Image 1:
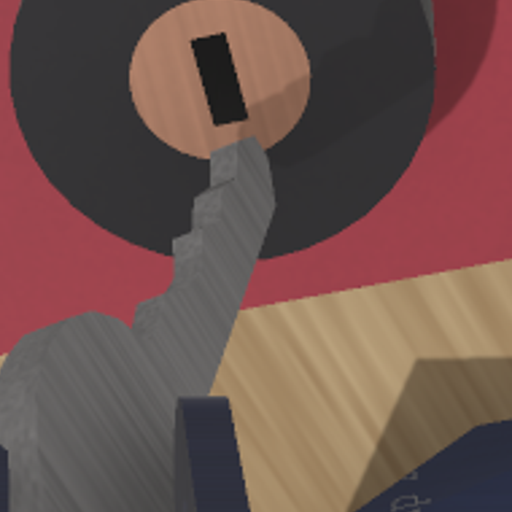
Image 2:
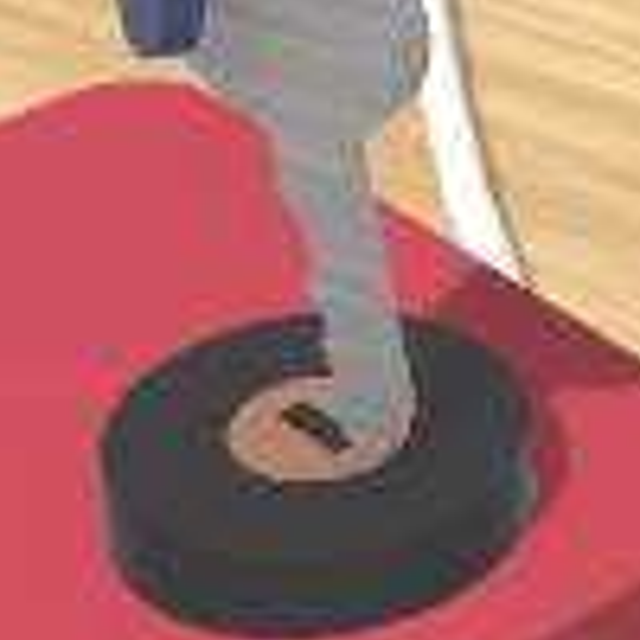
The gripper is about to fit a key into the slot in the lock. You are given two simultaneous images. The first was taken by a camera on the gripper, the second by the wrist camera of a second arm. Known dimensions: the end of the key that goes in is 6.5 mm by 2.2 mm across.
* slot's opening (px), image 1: (219, 79)
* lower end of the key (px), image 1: (247, 152)
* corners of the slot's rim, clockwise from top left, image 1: (189, 39), (225, 31), (249, 119), (214, 126)
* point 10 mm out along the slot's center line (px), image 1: (211, 147)
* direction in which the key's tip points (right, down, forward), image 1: [0.27, -0.57, 0.78]
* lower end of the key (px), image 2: (375, 441)
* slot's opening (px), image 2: (319, 427)
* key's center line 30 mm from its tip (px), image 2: (307, 112)
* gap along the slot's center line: 1 mm
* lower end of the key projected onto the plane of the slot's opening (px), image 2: (375, 454)
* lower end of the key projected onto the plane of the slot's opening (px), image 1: (248, 144)
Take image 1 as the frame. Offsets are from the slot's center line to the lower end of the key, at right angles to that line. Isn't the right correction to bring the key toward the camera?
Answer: Yes
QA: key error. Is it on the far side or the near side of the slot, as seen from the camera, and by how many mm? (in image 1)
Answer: Far side, 5 mm
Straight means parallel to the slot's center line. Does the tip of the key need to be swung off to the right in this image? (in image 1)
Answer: No.
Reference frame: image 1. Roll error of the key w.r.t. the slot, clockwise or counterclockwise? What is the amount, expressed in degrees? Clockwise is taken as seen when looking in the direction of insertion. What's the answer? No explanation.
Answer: counterclockwise, 15°
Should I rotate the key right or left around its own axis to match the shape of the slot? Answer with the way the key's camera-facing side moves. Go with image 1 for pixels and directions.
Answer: right
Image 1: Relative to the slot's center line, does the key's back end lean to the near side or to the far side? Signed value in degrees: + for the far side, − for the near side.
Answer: 3
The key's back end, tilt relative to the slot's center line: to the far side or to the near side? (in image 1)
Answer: far side
